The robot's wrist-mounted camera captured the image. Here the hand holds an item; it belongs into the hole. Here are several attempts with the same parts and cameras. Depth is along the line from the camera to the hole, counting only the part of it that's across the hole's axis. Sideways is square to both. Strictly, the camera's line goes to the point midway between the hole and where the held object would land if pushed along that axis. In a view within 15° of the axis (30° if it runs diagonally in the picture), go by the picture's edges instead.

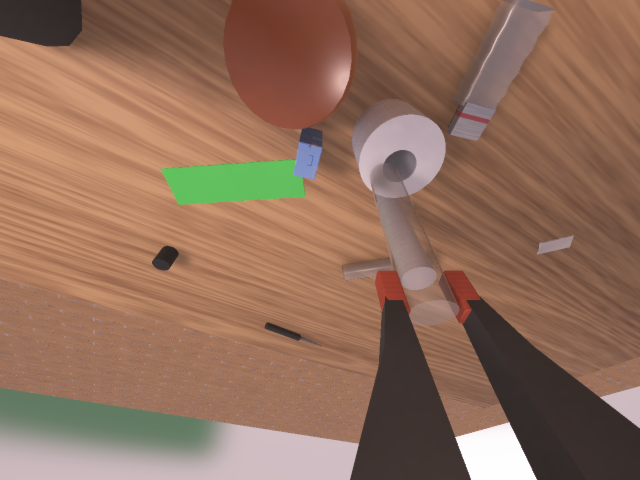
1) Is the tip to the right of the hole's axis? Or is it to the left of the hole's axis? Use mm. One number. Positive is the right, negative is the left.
-13.0

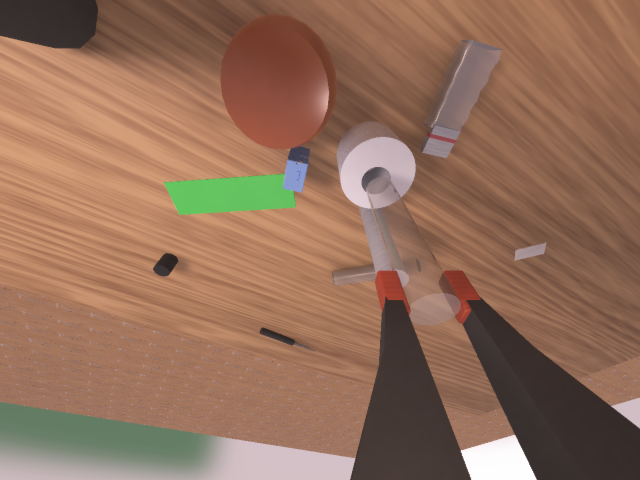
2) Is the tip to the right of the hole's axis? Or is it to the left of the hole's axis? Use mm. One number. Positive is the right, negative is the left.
0.0
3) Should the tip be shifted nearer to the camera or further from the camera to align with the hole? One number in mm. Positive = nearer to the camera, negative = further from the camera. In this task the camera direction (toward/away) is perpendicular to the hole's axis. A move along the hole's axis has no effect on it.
0.0

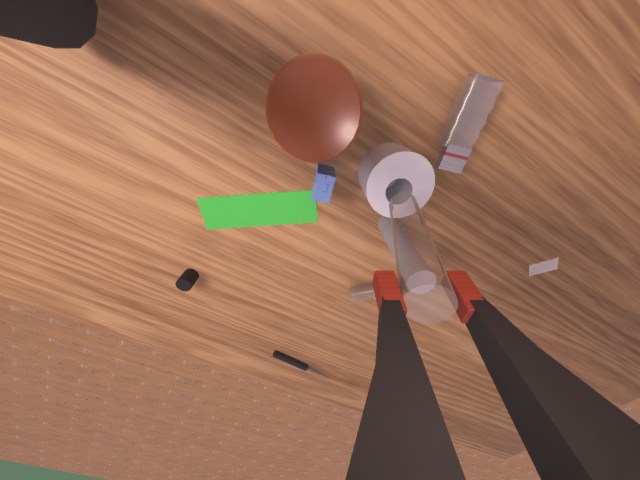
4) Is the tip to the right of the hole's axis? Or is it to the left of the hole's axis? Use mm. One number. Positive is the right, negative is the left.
-5.5
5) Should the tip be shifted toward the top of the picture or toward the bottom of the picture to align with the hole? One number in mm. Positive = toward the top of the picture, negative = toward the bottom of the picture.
1.0

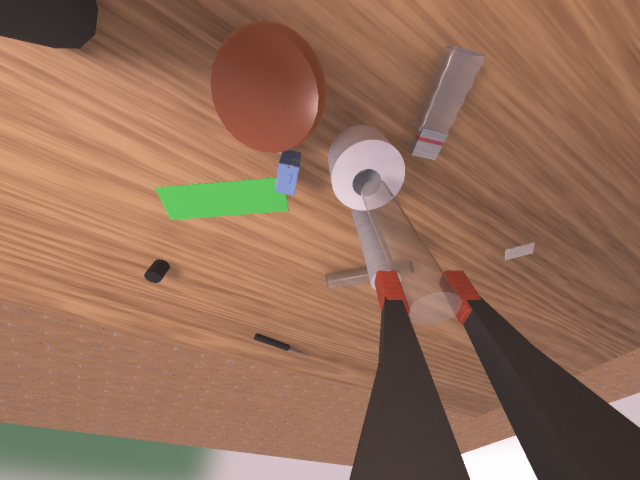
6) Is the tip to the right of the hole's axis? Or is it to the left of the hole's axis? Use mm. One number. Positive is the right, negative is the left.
2.4

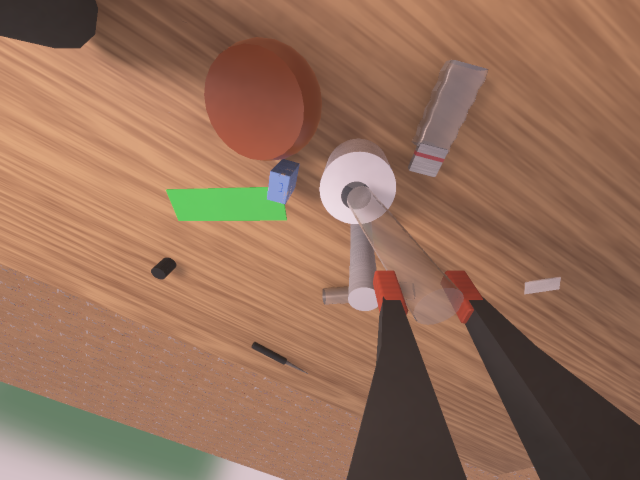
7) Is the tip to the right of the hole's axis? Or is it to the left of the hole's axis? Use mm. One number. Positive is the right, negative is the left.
3.0
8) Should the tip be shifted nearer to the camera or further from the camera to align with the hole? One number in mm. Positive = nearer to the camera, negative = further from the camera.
-0.1

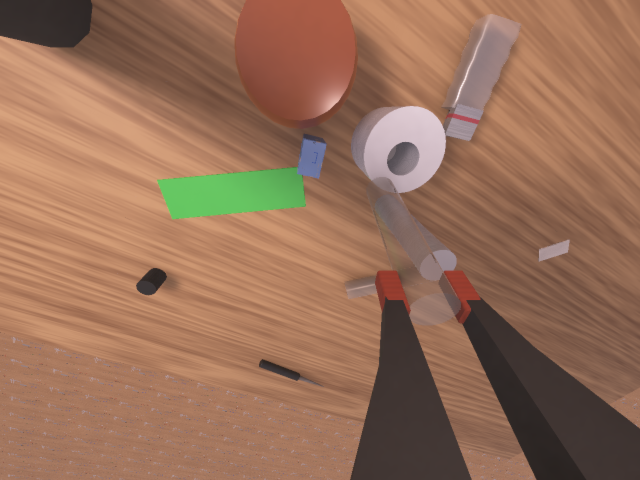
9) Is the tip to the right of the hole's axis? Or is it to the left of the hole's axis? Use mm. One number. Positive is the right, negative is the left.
-16.4
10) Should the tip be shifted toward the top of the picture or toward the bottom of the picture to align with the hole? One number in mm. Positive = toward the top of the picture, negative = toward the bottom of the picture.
22.8

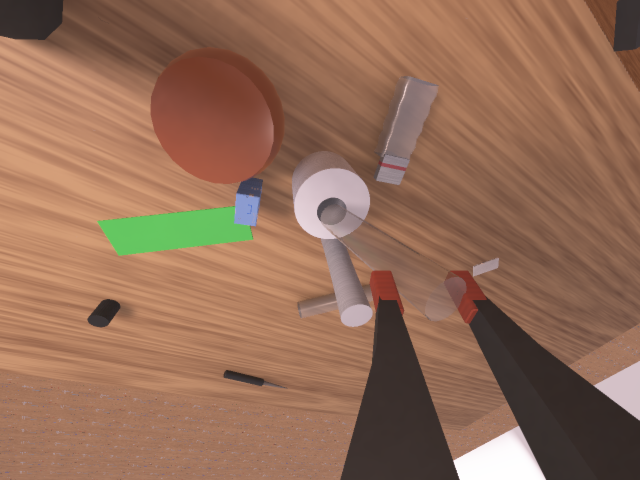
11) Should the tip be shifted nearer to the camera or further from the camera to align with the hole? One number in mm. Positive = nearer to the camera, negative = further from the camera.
3.1

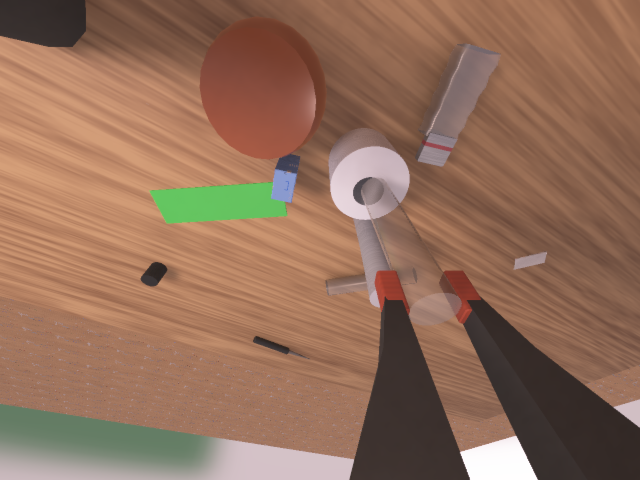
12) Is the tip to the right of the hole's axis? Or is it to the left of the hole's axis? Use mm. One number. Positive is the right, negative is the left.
4.9
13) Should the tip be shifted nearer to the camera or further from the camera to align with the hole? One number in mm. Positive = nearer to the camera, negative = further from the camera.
0.0
